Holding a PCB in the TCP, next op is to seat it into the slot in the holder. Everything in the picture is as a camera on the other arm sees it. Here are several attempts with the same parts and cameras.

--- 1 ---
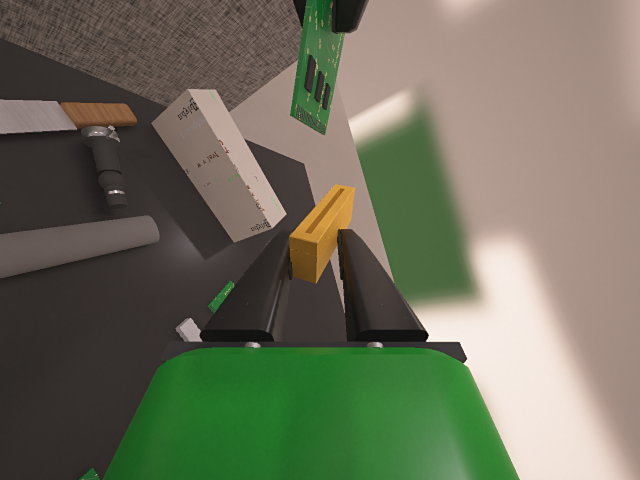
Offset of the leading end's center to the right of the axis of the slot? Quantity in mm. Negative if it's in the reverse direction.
-9
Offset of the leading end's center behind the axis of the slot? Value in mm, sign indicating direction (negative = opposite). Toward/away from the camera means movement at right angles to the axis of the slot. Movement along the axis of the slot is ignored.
3
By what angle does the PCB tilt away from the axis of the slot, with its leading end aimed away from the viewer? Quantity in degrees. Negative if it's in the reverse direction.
-16
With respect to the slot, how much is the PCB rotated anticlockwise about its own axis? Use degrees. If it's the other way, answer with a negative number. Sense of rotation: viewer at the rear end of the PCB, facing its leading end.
6
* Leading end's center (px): [311, 127]
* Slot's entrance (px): [328, 207]

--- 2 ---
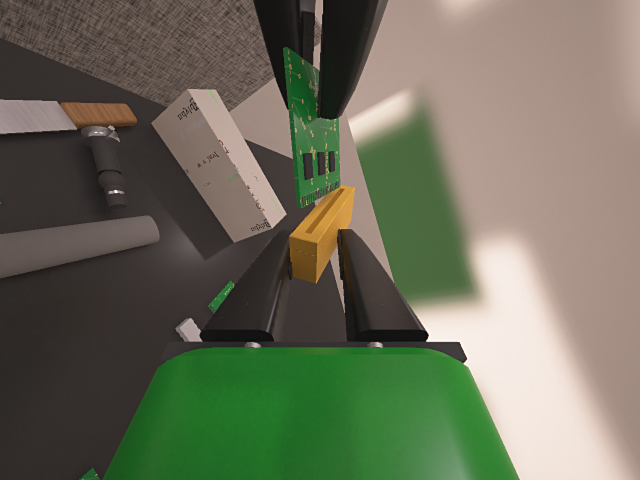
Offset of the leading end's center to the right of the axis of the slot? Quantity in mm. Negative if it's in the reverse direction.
-3
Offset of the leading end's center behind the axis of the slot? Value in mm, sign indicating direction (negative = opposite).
-7
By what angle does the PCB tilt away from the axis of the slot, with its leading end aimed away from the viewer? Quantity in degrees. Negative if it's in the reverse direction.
-15
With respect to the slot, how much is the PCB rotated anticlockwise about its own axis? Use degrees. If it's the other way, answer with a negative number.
0
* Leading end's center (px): [323, 195]
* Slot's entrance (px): [328, 207]

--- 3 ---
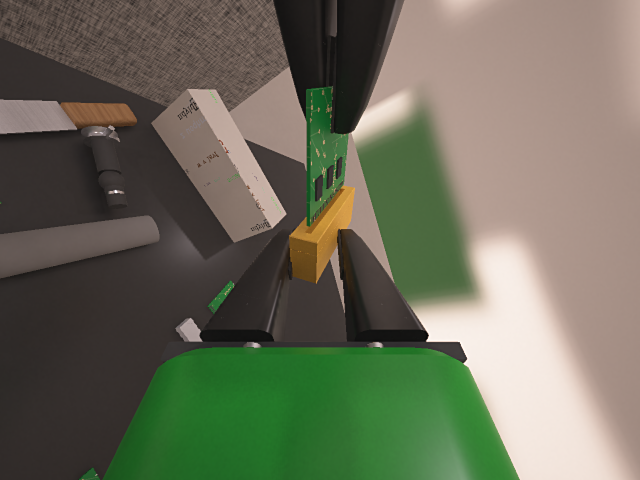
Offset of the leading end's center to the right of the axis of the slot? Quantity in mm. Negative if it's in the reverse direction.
0
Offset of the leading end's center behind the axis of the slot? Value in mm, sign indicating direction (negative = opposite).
0
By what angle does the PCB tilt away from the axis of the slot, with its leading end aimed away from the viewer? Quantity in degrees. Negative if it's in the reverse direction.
0
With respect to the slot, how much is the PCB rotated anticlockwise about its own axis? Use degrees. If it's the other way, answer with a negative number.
0
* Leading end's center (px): [328, 202]
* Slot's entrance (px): [328, 207]

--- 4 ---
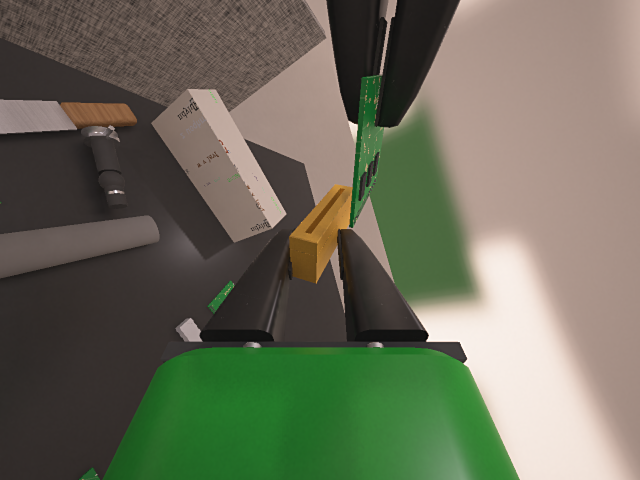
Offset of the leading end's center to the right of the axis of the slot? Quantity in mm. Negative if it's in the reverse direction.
18
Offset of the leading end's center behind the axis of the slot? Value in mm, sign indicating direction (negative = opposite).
-3
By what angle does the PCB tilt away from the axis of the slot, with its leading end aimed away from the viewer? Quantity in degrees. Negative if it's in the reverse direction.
1
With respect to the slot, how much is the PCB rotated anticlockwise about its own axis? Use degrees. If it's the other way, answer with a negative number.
0
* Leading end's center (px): [364, 200]
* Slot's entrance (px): [328, 207]

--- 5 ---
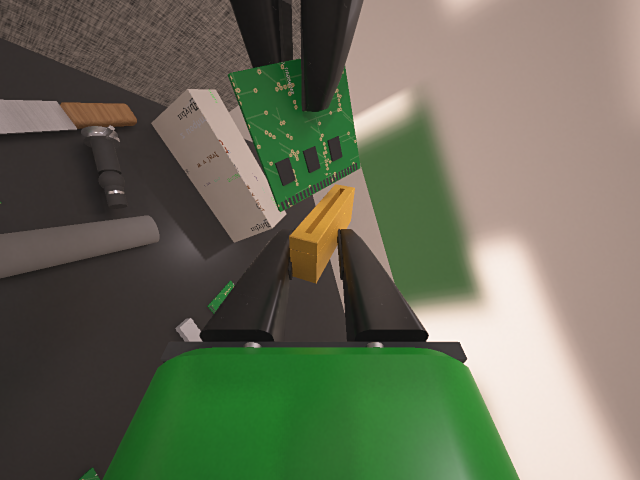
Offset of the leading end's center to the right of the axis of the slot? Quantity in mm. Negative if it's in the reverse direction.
-3
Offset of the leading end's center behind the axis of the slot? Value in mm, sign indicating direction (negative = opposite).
-4
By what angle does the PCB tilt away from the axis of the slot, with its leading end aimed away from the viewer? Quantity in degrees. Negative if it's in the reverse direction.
-2
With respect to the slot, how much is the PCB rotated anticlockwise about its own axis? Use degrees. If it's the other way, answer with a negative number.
-28
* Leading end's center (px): [323, 187]
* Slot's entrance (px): [328, 207]

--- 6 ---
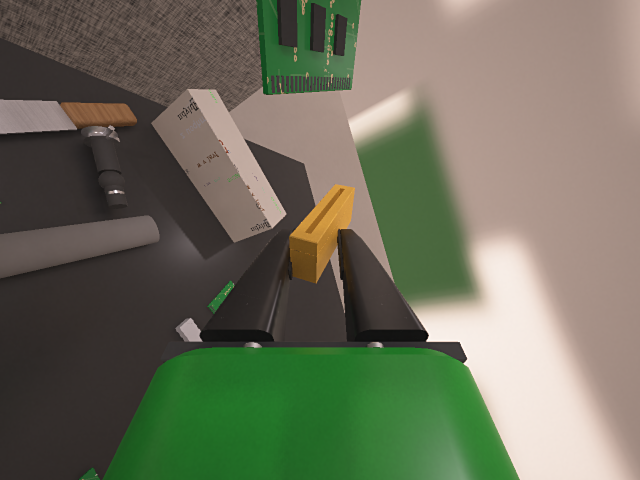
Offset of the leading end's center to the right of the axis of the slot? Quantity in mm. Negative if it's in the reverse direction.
-6
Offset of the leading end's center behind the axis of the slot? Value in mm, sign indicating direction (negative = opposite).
-19
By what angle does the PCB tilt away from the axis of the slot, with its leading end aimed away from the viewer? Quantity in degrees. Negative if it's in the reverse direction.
0
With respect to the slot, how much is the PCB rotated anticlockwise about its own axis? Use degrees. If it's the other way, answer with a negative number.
-9
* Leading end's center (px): [317, 91]
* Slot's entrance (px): [328, 207]

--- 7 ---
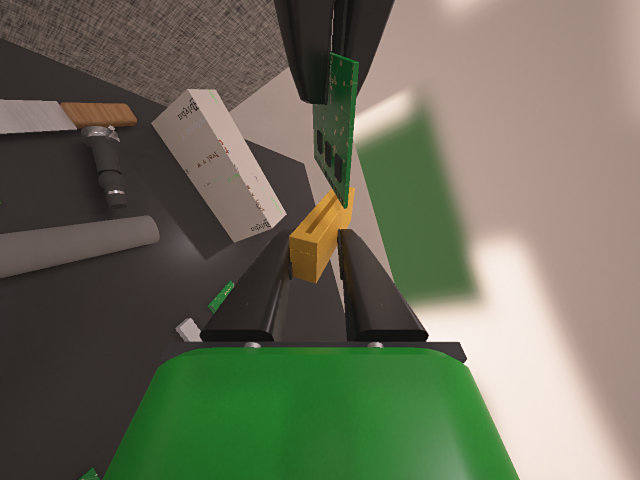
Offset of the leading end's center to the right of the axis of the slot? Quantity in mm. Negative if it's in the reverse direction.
-1
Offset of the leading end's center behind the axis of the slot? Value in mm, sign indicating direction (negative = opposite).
3
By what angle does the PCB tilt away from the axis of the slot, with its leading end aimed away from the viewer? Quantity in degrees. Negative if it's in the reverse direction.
8
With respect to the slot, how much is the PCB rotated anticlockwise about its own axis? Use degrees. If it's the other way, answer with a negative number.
37
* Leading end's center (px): [328, 179]
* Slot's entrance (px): [328, 207]

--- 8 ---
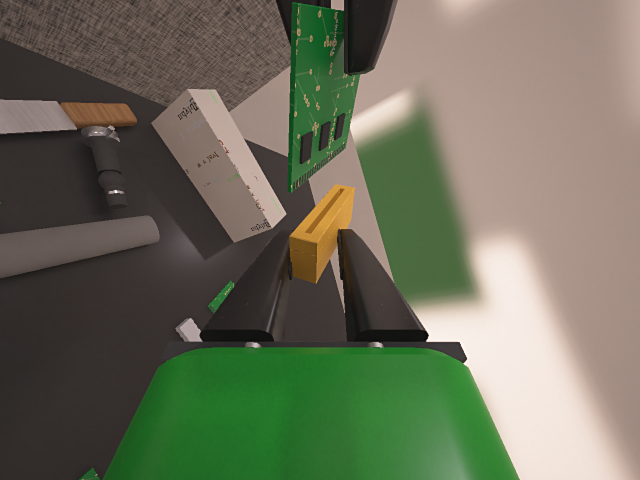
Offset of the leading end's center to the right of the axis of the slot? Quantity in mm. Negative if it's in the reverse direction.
-4
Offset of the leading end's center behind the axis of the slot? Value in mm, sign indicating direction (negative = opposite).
-6
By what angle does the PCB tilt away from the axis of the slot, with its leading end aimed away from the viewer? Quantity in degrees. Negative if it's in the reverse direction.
9
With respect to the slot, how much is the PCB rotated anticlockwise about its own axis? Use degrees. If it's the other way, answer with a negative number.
-6
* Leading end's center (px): [321, 166]
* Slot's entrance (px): [328, 207]
